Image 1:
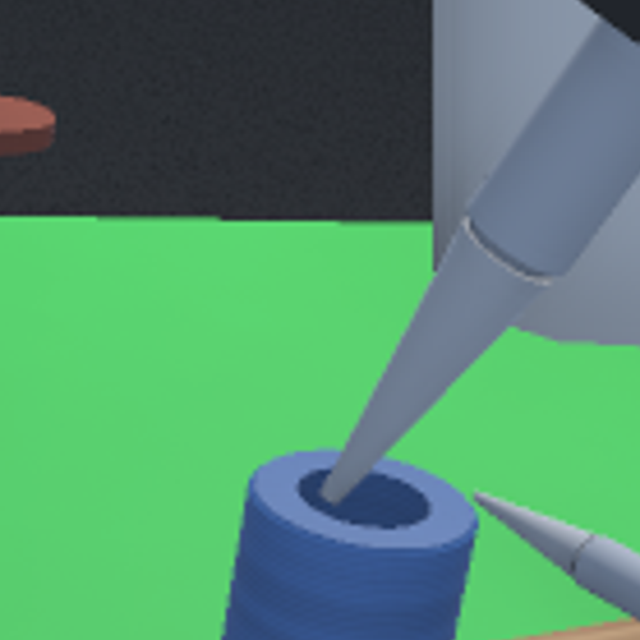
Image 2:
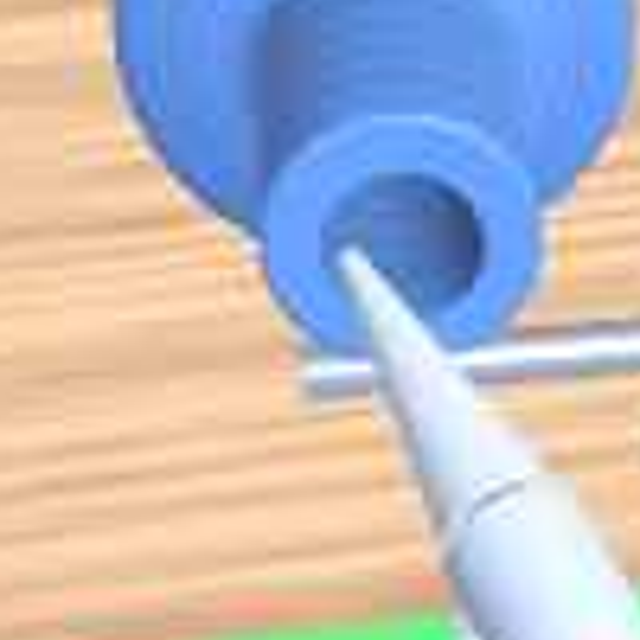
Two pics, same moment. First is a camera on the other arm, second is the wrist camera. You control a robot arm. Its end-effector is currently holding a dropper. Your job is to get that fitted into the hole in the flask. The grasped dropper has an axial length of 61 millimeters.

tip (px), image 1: (329, 497)
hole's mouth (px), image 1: (364, 497)
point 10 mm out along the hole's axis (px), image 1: (388, 366)
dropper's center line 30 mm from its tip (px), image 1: (579, 151)
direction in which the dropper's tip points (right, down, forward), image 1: [-0.52, 0.76, 0.39]
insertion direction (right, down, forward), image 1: [-0.15, 0.91, 0.39]
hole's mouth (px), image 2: (402, 247)
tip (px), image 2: (349, 259)
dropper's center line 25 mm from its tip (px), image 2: (531, 570)
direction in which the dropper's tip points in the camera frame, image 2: [-0.46, -0.72, 0.52]
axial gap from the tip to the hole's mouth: 0.4 mm
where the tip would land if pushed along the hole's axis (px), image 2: (348, 255)
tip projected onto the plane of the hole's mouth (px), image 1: (328, 503)
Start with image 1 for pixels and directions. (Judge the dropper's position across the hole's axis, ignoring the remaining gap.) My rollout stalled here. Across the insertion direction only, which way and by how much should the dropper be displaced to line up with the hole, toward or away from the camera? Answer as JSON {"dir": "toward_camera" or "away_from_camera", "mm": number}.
{"dir": "away_from_camera", "mm": 2.0}
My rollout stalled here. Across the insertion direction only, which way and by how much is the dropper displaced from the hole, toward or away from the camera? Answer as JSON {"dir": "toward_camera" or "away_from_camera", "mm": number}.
{"dir": "toward_camera", "mm": 2.0}
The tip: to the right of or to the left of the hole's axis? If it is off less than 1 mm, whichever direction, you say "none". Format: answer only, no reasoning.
left
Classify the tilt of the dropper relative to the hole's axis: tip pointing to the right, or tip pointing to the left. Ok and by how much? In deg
left, 23°
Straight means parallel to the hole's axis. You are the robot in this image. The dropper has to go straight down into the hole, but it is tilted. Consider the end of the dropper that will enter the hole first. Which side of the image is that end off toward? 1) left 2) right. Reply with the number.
1
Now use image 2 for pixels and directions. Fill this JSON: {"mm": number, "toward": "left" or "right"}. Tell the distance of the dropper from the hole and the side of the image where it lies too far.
{"mm": 3.1, "toward": "left"}
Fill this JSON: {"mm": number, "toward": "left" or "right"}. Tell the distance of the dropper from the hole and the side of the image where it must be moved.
{"mm": 3.1, "toward": "right"}
